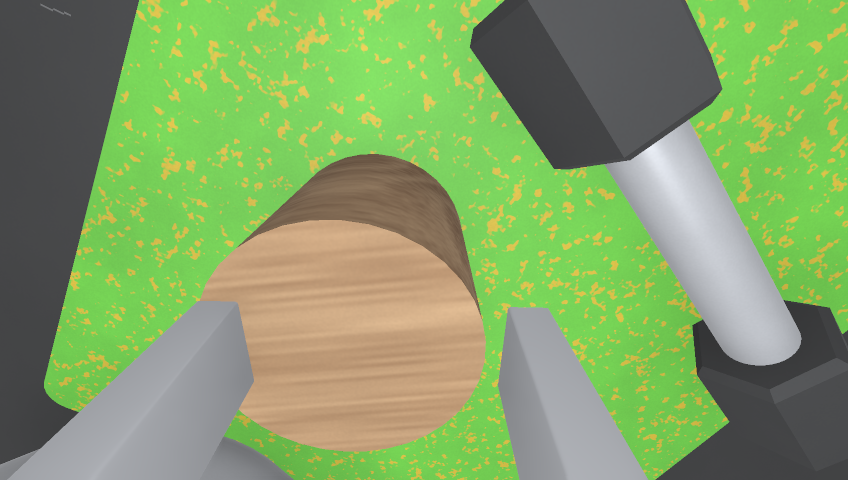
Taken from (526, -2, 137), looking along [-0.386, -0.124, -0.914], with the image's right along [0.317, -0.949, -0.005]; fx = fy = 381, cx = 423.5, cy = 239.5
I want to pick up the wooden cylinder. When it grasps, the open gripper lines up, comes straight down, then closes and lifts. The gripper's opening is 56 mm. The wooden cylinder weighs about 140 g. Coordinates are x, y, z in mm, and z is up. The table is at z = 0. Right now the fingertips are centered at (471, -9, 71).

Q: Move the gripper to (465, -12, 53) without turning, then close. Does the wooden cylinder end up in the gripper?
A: No.

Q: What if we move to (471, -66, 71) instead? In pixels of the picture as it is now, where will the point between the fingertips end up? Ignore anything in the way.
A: (604, 408)

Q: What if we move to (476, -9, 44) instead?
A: (391, 268)

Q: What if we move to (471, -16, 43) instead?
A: (409, 289)

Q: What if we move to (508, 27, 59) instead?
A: (255, 116)
